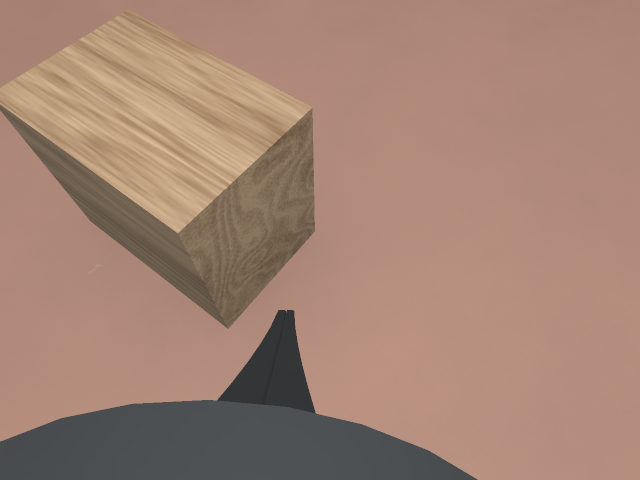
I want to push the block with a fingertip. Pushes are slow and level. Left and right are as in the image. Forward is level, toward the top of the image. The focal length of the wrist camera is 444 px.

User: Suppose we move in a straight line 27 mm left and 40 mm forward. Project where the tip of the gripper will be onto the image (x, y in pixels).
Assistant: (206, 209)

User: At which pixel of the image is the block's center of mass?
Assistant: (180, 175)

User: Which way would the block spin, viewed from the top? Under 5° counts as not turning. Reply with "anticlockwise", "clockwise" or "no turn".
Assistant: no turn

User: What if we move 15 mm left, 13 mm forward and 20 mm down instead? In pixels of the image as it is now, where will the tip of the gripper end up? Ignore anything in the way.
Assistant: (247, 312)

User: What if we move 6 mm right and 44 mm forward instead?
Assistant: (309, 200)
